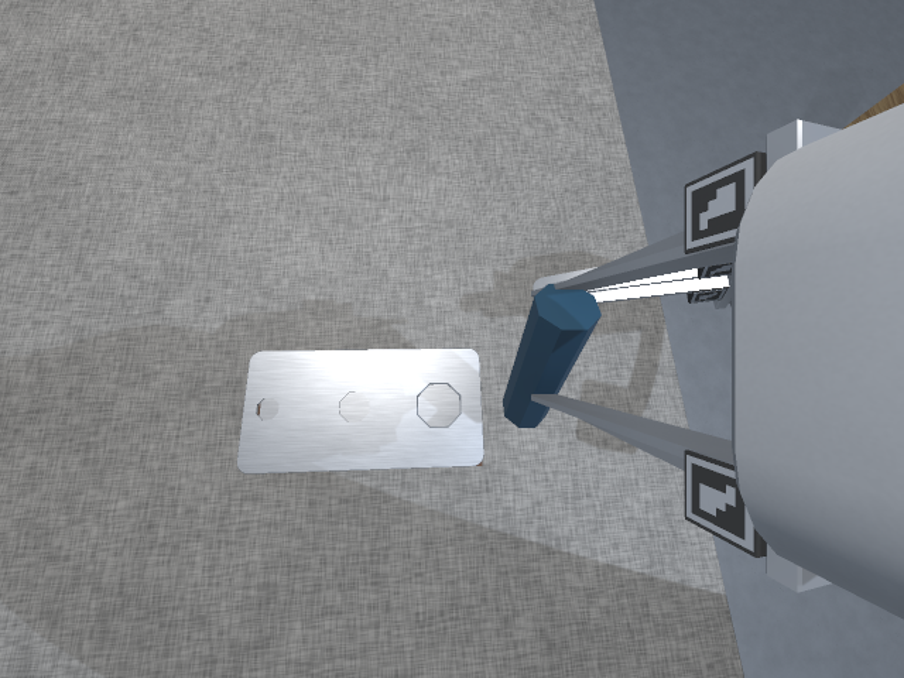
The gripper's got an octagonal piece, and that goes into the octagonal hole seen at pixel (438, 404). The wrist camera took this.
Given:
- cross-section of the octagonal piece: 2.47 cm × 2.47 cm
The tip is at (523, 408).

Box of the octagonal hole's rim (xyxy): [418, 384, 459, 426]
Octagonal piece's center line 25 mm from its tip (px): (532, 387)
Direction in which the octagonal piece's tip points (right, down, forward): [-0.03, 0.61, 0.79]

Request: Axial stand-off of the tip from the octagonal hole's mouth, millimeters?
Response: Unclear from nearly end-on: probably 17 to 42 mm. A look from the side would help.
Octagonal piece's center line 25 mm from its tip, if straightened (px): (535, 404)
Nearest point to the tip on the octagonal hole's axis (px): (440, 400)
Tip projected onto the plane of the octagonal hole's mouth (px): (513, 411)

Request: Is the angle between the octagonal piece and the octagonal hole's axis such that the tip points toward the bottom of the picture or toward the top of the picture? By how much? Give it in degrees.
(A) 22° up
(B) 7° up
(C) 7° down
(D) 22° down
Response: D

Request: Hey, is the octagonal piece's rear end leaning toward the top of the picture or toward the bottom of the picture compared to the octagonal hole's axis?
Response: Up

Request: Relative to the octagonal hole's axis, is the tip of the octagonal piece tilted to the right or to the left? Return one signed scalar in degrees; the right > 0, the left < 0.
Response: 1

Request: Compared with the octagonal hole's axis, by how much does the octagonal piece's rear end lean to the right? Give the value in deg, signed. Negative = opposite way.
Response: -1

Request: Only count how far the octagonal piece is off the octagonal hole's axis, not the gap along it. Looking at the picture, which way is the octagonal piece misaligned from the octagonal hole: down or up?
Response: Down
